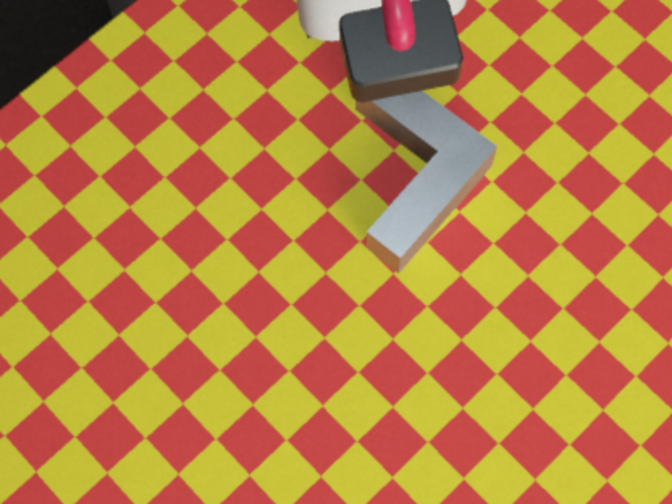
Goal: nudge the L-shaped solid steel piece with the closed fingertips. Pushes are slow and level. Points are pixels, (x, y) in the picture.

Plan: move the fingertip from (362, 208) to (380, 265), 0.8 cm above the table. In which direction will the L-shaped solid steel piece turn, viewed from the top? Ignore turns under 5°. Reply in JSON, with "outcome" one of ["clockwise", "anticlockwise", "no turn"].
{"outcome": "anticlockwise"}
